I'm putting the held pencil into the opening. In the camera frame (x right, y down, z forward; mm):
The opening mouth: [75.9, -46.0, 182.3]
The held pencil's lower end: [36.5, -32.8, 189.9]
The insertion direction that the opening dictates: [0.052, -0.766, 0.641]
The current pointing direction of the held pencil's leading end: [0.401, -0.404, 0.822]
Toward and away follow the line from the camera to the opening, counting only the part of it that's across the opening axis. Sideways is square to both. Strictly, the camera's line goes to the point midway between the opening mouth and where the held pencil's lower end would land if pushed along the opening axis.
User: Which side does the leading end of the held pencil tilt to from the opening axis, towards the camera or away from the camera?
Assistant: away

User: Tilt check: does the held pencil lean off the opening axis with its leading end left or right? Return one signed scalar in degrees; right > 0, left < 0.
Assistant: 11

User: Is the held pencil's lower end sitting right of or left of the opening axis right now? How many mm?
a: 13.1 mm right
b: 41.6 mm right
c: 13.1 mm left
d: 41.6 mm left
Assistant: d
